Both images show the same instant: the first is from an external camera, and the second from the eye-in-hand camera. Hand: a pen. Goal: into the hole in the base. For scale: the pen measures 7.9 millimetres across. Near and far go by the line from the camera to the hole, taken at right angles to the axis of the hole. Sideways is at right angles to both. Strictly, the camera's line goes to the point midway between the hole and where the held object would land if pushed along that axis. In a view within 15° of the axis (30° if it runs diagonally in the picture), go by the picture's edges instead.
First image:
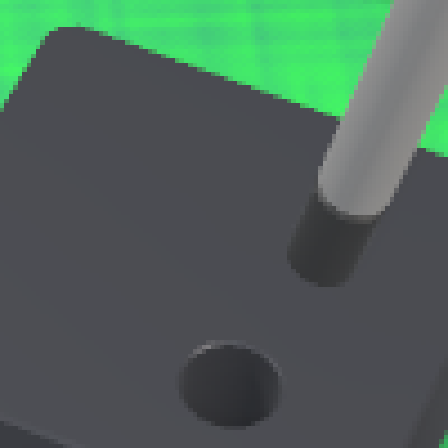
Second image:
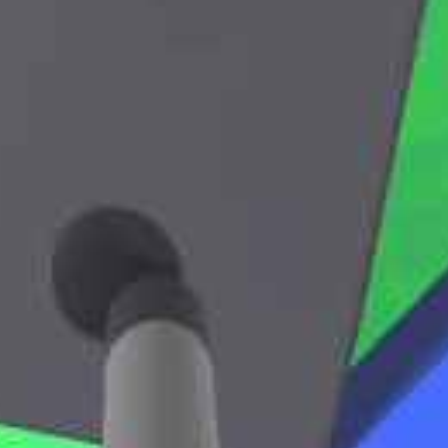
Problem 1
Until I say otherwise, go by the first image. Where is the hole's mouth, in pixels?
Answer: x=231, y=384

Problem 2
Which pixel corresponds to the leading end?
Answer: x=319, y=262

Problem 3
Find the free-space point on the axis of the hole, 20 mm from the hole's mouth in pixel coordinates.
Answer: x=249, y=267

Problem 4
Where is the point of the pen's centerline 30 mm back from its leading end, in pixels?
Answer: x=409, y=67

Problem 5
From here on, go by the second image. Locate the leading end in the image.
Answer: x=157, y=322

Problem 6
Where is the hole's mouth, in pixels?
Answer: x=114, y=277

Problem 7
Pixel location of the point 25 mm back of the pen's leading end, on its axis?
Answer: x=160, y=428

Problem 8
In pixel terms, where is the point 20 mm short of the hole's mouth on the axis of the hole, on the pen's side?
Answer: x=72, y=344

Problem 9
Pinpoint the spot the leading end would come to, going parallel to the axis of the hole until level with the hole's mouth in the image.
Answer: x=194, y=254

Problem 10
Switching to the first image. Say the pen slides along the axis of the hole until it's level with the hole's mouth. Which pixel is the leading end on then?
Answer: x=295, y=383

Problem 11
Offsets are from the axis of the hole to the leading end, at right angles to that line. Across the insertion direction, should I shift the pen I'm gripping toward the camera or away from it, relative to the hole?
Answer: I should shift it toward the camera.

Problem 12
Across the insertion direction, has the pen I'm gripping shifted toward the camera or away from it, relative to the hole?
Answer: It has shifted away from the camera.

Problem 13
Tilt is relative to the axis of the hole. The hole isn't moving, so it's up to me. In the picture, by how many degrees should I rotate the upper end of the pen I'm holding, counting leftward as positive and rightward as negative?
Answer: 9°

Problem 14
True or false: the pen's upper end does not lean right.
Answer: false

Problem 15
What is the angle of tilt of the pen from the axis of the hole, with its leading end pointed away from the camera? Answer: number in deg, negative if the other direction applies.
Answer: 1

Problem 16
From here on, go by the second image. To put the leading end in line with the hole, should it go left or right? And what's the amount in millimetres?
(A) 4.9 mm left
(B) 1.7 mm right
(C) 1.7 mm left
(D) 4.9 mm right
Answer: A
